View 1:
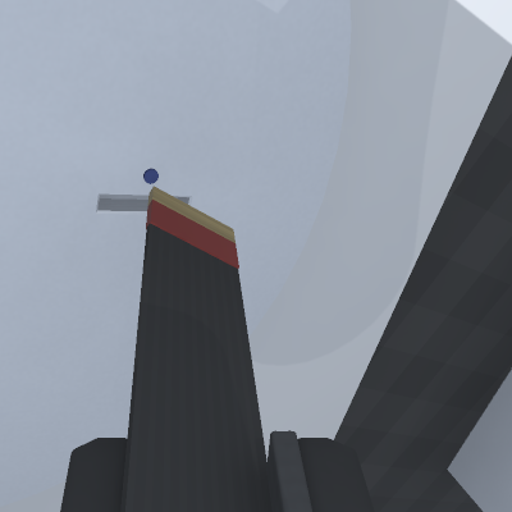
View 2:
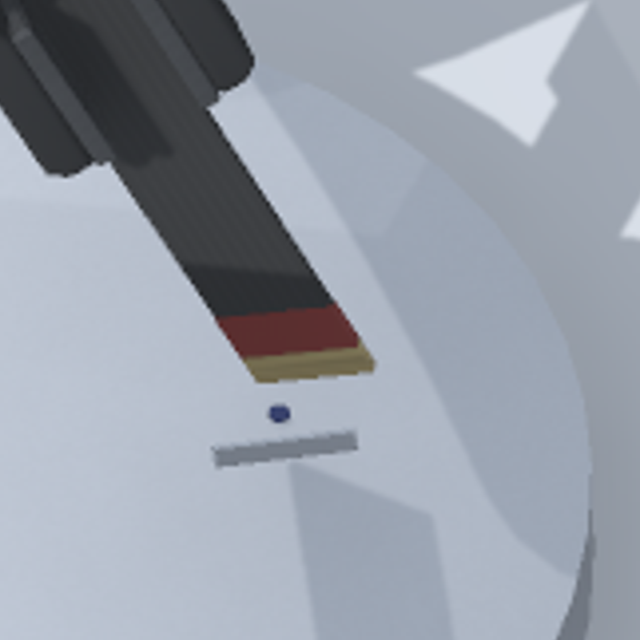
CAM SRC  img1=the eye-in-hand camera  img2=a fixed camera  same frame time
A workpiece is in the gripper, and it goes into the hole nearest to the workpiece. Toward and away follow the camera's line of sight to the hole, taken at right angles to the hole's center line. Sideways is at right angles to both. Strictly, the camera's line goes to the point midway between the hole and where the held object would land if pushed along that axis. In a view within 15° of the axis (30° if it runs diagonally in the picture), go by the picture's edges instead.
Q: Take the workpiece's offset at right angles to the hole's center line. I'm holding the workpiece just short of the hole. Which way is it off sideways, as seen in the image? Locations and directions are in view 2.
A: Right.

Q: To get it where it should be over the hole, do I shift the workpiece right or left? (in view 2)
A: left

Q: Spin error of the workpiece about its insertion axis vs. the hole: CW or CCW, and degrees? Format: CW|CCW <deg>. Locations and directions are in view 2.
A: CW 19

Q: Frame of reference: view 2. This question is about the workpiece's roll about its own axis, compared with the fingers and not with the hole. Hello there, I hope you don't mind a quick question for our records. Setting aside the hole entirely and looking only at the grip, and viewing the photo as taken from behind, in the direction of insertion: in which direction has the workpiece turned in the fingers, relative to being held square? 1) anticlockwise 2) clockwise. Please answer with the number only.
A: 2

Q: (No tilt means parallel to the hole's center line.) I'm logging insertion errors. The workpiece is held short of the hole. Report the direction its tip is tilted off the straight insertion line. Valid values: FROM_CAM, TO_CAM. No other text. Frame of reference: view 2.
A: FROM_CAM

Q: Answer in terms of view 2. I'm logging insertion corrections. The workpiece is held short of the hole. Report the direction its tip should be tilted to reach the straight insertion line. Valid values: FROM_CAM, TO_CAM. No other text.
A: TO_CAM

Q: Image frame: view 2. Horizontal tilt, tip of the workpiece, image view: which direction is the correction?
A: Left

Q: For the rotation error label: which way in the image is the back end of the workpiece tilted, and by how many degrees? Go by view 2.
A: Left, 20°

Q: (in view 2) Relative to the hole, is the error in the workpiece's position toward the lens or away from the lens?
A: Away from the lens

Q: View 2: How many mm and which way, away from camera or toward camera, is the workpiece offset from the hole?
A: 3 mm away from the camera.

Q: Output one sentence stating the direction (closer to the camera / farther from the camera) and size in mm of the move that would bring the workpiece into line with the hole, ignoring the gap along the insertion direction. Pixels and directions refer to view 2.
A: Move it 3 mm closer to the camera.
